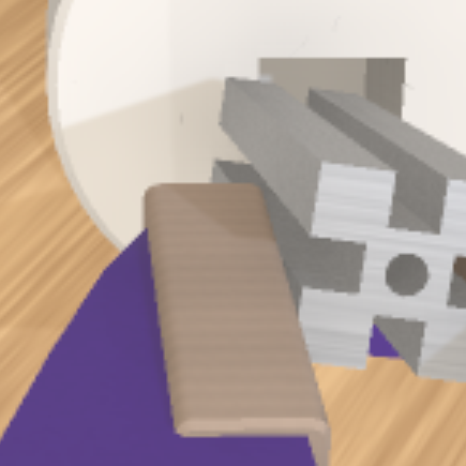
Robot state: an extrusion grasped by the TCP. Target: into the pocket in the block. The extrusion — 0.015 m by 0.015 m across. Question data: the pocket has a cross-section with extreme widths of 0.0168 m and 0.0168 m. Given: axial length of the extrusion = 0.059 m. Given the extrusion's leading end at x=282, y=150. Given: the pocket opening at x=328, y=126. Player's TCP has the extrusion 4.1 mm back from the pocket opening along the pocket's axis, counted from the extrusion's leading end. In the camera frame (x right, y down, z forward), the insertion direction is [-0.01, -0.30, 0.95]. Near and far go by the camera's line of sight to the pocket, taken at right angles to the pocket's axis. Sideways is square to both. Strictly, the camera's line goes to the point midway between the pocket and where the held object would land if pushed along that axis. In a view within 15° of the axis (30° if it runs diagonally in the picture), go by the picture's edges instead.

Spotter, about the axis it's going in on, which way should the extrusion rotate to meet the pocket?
Counterclockwise

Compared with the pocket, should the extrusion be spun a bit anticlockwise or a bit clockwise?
anticlockwise

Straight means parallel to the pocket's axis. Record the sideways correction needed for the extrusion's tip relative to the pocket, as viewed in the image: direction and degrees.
Right, 5°

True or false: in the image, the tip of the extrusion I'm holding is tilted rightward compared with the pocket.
False

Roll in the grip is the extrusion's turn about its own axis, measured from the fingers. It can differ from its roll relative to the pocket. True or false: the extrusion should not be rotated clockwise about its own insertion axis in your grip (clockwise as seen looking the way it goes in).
True

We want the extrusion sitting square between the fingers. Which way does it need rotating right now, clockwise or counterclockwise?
It needs rotating counterclockwise, by 8°.

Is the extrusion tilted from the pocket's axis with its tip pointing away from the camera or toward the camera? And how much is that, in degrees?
away, 11°

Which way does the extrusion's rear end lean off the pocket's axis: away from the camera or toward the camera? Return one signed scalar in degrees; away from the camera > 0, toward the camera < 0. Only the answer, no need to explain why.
-11

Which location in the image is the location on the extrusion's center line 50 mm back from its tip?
x=380, y=248

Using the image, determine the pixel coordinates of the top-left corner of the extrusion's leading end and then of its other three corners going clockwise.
x=226, y=76, x=357, y=94, x=337, y=224, x=206, y=207

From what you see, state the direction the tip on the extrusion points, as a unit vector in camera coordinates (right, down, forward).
[-0.01, -0.09, 1.00]

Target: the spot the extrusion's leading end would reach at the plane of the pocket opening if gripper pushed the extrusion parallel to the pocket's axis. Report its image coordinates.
x=276, y=138

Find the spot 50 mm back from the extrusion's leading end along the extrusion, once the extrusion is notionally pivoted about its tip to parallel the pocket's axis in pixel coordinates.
x=375, y=372
